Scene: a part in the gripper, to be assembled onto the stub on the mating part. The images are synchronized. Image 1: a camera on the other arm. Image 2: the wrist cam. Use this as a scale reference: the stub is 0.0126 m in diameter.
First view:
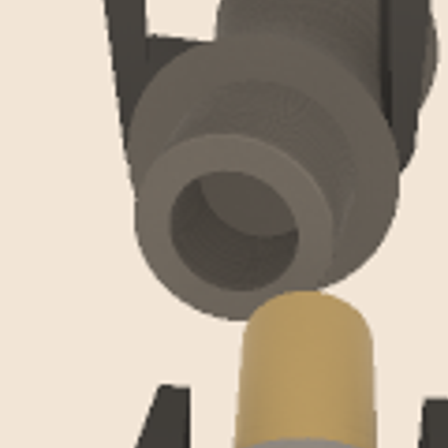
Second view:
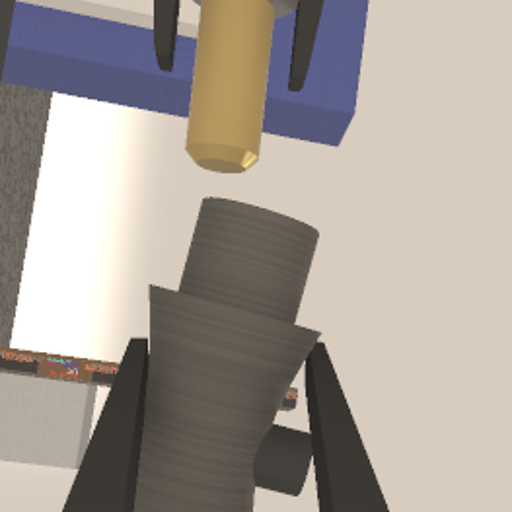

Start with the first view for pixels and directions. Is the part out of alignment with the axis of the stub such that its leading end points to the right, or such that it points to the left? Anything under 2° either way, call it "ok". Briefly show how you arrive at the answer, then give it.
Leading end at (233, 232)
50 mm back along its center line: (314, 70)
If it were straight, that would be at (253, 32)
The difference has a component of 63.4 px to the right
At about 8.11 px/mm, that's 63.4 / 8.11 = 7.8 mm
Its tail end leans asin(7.8 / 50) = 9° that way, so its leading end points to the left
Answer: Left
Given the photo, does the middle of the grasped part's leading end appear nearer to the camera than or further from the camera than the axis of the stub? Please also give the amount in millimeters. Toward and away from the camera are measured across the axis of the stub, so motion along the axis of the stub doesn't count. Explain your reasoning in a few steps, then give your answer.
The first view: leading end at (233, 232), stub at (308, 335)
The second view: leading end at (261, 216), stub at (220, 166)
Let g be the gap along the axis, d the offset away from the first view's camera, and s the offset to the right in the first view
s ≈ -7.8 mm
In the first view it looks 9.9 mm out along the axis: 0.54 g - 0.84 d - 0.04 s = 9.9
In the second view it looks 6.9 mm out along the axis: 0.97 g + 0.25 d + 0.01 s = 6.9
Solving: g = 8.7 mm, d = -5.8 mm
Answer: Nearer, 5.8 mm
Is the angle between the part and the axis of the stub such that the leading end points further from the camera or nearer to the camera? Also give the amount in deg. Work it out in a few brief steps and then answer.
Leading end at (233, 232)
50 mm back along its center line: (314, 70)
If it were straight, that would be at (253, 32)
The difference has a component of 29.0 px further from the camera
At about 7.65 px/mm, that's 29.0 / 7.65 = 3.8 mm
Its tail end leans asin(3.8 / 50) = 4° that way, so its leading end points nearer to the camera
Answer: Nearer, 4°
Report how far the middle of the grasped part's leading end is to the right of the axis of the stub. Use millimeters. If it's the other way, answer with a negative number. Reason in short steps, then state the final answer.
Leading end at (233, 232), stub at (308, 335)
Gap along the axis ≈ 8.7 mm
Pushed straight on, it lands at (229, 278)
Its miss has a component of 82.2 px to the left
Scale that way ≈ 10.58 px/mm
Offset = 82.2 / 10.58 = 7.8 mm
Answer: -7.8
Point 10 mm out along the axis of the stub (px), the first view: (309, 282)
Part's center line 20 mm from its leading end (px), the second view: (230, 333)
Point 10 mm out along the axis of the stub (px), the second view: (214, 224)
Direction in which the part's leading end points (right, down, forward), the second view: [0.27, -0.96, -0.05]
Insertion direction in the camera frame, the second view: [0.11, -0.99, 0.01]
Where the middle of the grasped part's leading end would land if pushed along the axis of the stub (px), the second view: (267, 163)
